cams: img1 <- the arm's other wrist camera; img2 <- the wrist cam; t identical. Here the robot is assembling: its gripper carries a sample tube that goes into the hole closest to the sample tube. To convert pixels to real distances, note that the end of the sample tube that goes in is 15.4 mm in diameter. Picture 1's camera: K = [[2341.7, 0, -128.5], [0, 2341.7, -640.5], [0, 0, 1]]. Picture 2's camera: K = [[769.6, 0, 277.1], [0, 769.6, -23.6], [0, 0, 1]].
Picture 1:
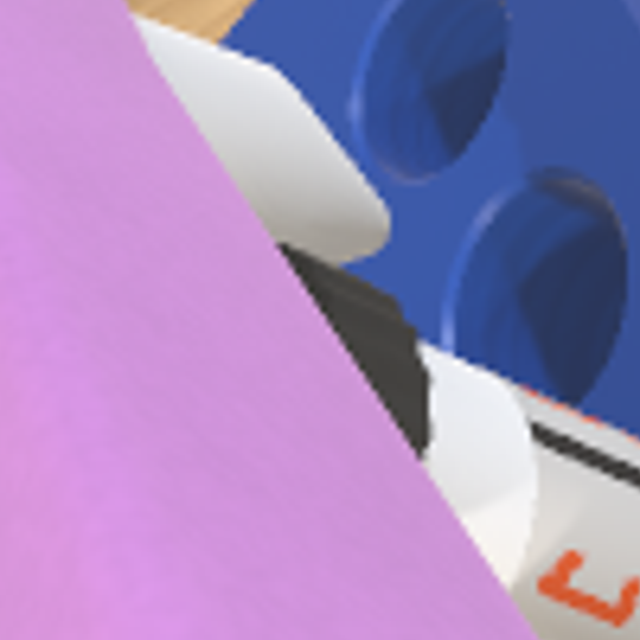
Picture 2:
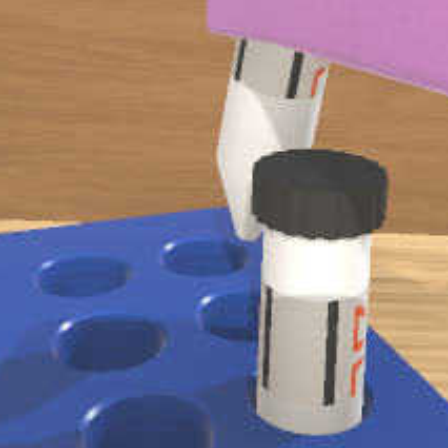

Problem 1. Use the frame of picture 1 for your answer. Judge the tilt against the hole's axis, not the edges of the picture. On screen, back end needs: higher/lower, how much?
Higher, 4°
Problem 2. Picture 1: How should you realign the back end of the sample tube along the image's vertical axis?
Tilt it up
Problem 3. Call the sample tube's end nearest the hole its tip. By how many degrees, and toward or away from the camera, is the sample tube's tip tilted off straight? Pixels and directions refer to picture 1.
12 degrees, away from the camera.
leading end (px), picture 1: (368, 226)
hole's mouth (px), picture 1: (531, 297)
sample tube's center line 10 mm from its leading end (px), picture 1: (268, 191)
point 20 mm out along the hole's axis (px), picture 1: (306, 193)
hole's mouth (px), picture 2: (248, 313)
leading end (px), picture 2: (247, 234)
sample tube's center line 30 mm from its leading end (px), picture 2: (278, 74)
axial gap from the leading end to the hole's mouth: 14.0 mm
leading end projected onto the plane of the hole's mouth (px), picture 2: (244, 312)
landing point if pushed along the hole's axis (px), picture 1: (523, 298)
